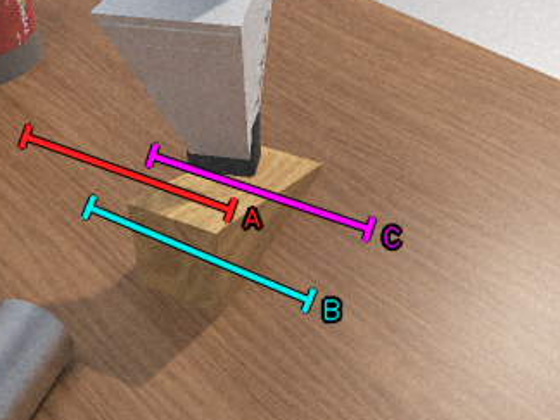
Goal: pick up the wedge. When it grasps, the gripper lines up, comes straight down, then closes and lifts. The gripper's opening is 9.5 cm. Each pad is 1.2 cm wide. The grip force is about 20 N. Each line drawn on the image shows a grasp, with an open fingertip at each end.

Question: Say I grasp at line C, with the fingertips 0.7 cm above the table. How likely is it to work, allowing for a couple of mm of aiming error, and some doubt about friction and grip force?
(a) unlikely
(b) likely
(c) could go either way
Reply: b
